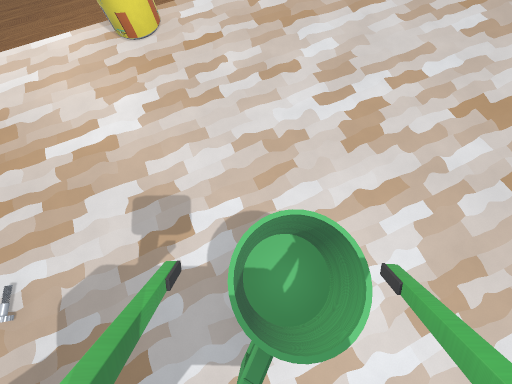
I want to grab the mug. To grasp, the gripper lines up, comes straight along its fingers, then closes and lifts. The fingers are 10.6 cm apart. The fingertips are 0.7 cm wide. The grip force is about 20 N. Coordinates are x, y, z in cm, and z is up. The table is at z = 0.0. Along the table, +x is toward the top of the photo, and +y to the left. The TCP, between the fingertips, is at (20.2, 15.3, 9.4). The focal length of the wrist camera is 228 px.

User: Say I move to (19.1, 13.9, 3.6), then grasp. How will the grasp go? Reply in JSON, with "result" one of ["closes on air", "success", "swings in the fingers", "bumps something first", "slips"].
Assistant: {"result": "success"}

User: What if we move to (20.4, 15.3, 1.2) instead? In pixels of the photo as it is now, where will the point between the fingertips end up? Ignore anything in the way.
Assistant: (272, 266)

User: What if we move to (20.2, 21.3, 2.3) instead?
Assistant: (200, 269)

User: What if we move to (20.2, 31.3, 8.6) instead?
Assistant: (2, 267)
